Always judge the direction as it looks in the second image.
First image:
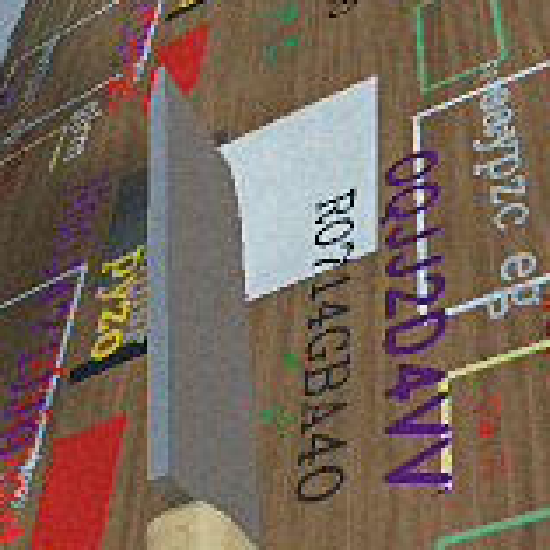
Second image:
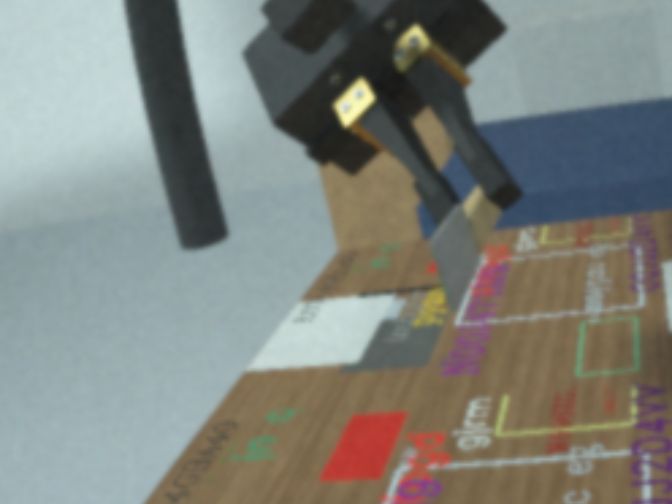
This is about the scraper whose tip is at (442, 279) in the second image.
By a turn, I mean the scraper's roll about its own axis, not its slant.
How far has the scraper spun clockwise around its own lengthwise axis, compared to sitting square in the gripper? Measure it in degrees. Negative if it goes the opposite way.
+26

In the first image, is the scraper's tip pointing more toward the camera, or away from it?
Away

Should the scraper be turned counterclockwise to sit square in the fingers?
Yes
